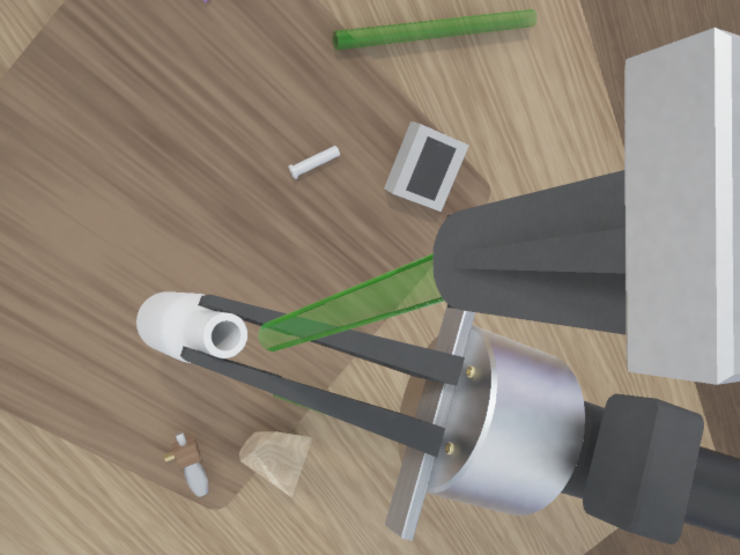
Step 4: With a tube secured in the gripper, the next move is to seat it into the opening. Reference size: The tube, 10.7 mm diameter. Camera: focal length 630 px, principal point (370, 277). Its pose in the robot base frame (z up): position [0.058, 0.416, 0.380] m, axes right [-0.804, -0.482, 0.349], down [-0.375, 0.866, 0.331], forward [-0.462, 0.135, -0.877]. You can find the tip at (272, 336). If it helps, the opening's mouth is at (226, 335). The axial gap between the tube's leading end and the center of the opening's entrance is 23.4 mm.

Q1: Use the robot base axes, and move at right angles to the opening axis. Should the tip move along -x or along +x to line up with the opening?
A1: +x

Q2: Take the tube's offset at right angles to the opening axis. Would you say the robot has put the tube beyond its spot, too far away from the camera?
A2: Yes

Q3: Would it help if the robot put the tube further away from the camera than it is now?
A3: No

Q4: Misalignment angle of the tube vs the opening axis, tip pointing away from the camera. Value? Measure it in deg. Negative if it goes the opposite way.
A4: 3

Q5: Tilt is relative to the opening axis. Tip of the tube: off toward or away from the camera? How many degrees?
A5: Away, 3°

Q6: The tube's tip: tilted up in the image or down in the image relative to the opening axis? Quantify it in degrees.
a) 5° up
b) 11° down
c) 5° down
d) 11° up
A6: b

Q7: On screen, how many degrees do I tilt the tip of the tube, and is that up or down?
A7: 11°, up

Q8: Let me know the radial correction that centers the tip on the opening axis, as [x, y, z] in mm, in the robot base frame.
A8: [8.5, 4.3, 1.7]

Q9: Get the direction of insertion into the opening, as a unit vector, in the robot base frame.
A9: [0.00, 0.36, -0.93]
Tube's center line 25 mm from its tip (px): (300, 326)
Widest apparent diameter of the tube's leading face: 30 px
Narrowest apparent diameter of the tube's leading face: 28 px
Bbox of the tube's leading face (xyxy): [258, 321, 286, 351]
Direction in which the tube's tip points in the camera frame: [-0.49, 0.21, 0.85]
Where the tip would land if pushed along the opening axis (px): (250, 331)
